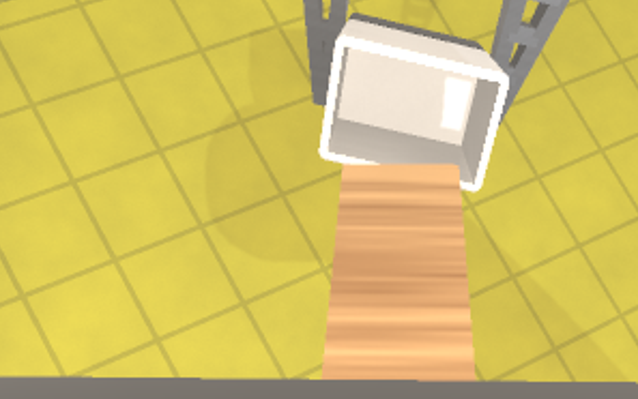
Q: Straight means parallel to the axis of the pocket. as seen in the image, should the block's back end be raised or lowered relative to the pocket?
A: it should be raised.
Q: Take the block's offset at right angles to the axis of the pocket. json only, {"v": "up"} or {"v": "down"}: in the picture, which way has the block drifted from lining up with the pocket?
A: {"v": "down"}
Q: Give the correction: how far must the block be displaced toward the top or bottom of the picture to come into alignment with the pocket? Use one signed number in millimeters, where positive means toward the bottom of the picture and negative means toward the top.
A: -12.9 mm
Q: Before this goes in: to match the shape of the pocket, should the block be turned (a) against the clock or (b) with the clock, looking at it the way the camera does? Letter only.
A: b
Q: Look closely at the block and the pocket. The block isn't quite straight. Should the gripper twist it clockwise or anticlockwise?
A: clockwise
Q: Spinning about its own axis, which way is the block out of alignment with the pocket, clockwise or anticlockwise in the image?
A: It's out anticlockwise.
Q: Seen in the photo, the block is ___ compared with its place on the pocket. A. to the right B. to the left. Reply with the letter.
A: B
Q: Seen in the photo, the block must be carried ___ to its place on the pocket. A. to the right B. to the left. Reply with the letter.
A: A
